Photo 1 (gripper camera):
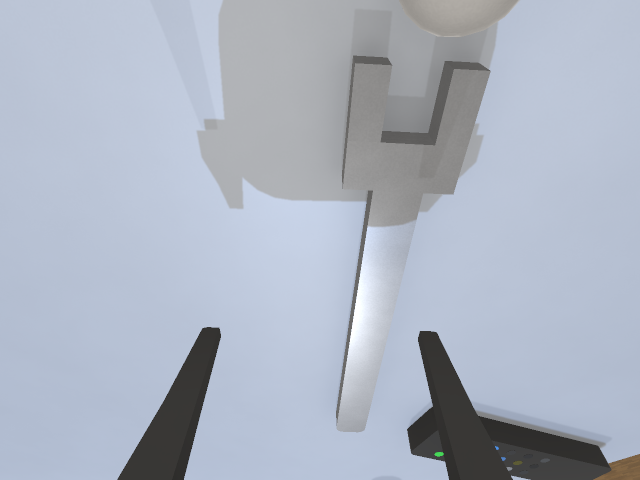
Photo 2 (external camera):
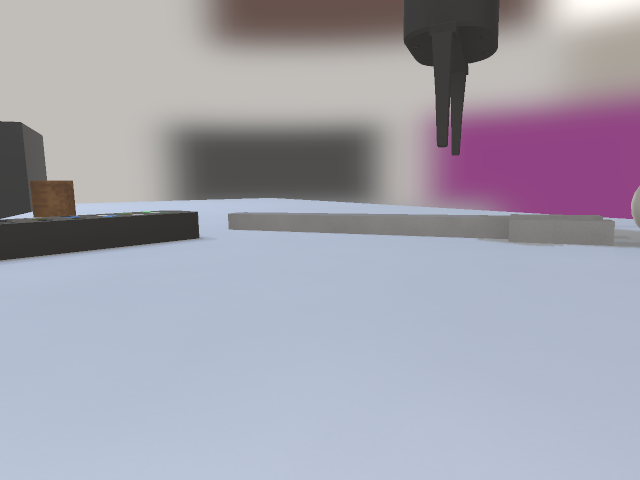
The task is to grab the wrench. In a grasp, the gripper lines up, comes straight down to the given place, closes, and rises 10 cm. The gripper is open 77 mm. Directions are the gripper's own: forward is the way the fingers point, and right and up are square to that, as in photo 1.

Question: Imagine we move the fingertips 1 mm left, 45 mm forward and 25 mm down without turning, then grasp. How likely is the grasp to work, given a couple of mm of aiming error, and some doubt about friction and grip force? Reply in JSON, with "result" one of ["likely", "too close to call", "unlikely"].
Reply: {"result": "unlikely"}

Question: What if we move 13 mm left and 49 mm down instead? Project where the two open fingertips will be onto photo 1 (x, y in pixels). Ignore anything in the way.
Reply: (208, 399) and (373, 402)

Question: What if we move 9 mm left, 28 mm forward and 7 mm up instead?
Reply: (212, 269) and (388, 272)

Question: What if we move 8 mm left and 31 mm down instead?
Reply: (211, 376) and (388, 379)

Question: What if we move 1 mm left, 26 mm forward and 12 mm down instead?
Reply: (235, 302) and (402, 305)
